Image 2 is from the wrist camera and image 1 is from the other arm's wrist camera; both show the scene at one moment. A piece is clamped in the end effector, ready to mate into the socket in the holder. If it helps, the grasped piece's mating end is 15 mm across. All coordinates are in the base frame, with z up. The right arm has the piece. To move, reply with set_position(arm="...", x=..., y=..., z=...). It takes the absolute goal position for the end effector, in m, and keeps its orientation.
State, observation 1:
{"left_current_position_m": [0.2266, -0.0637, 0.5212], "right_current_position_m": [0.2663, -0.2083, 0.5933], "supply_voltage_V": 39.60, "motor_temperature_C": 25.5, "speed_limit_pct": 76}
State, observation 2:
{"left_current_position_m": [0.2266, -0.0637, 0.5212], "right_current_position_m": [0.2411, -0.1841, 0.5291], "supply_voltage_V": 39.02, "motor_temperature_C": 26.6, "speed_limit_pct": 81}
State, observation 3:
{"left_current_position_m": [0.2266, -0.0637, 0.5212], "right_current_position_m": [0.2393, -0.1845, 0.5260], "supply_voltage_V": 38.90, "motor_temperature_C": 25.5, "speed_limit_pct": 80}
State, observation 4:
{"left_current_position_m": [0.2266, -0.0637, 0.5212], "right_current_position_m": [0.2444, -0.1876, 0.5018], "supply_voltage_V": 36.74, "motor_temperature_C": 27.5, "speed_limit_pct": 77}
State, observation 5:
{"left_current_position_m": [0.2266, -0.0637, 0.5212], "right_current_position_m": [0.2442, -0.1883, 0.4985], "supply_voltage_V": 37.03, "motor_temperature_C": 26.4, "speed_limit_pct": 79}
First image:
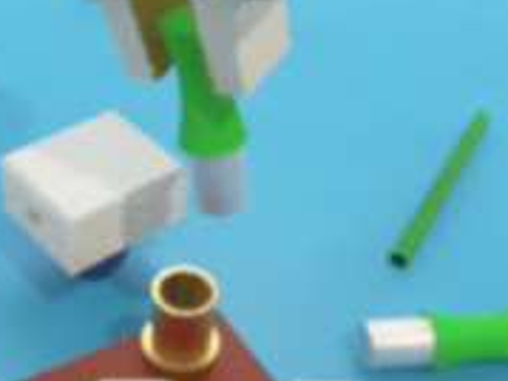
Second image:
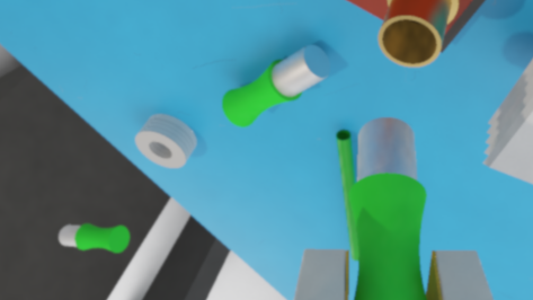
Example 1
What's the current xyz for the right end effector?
[0.2442, -0.1883, 0.4985]
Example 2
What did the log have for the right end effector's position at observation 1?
[0.2663, -0.2083, 0.5933]
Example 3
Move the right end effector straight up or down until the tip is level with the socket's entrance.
set_position(arm="right", x=0.2442, y=-0.1883, z=0.4752)
